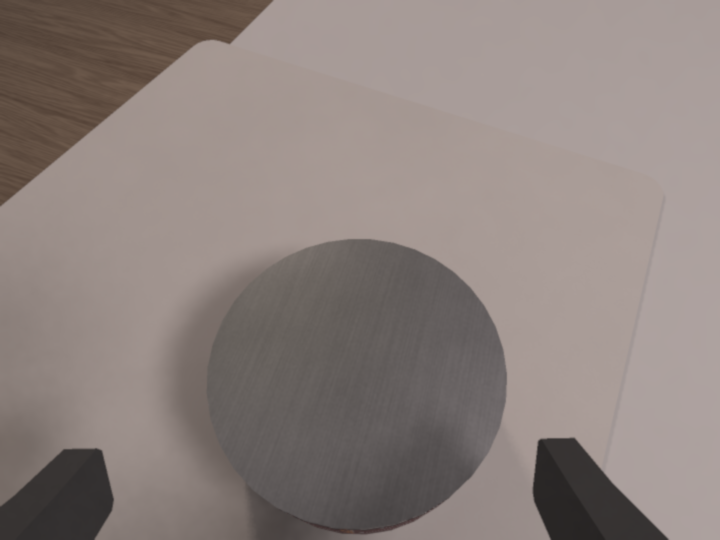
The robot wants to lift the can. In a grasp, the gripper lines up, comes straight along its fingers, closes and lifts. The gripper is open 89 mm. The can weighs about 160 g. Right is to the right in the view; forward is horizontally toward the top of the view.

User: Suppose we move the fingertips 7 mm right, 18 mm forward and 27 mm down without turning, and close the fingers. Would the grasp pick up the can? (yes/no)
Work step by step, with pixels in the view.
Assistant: Open fingertips: [197, 421] and [516, 414]
Their height above the table: 30 mm
Way in: clear.
The fingers overlap it by 18 mm from their tips.
Width at the pads: 81 mm
Once gripped, the pads press on it about 15° from head-on.
Weight: about 160 g
Center of mass: [357, 378]
The pads can hold that.
Answer: yes

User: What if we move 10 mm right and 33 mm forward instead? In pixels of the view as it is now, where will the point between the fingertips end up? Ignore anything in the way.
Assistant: [367, 325]

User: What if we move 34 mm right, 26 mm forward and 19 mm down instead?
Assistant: [454, 378]

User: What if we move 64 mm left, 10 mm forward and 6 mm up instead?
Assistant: [15, 414]

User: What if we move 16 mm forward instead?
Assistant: [323, 396]

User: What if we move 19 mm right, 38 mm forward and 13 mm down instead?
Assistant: [400, 329]

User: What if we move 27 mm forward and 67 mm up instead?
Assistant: [277, 126]

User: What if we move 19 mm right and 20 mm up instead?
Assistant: [422, 451]
